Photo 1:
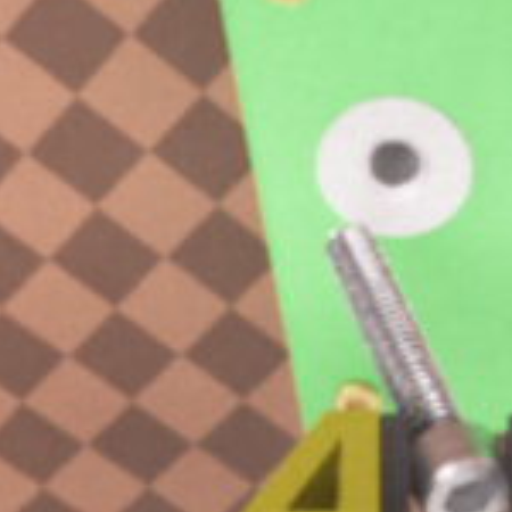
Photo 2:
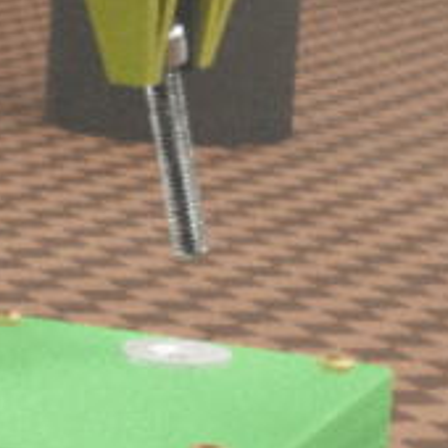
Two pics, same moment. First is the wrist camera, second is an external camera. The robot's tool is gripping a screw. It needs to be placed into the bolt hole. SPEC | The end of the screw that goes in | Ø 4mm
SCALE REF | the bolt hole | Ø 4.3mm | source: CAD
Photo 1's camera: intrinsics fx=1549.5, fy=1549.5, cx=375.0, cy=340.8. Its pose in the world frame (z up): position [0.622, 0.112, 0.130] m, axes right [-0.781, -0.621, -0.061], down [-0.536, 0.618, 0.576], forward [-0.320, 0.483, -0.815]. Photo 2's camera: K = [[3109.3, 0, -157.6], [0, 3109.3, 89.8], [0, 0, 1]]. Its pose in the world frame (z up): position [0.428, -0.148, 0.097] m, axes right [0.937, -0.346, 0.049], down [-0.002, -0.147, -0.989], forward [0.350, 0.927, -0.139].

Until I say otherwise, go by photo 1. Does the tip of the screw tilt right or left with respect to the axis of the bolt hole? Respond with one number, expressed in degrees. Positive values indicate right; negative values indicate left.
-20

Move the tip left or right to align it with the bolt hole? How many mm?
Right, 2.8 mm

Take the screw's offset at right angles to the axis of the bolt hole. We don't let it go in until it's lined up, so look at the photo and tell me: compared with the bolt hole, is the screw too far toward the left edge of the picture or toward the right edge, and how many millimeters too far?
Toward the left edge, 2.8 mm

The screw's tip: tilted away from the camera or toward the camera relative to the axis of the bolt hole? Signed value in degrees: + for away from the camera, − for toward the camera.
-2

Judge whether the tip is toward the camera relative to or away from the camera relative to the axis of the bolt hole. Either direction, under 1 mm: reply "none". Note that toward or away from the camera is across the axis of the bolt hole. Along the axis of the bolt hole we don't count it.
none
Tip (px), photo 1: (348, 244)
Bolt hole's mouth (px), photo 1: (393, 169)
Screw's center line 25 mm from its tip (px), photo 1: (453, 467)
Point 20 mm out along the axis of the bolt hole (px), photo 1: (379, 307)
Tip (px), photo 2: (191, 250)
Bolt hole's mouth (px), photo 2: (176, 350)
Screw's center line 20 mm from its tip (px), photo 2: (165, 92)
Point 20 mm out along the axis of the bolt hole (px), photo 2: (187, 178)
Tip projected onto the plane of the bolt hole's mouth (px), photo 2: (184, 346)
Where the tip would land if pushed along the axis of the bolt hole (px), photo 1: (359, 171)
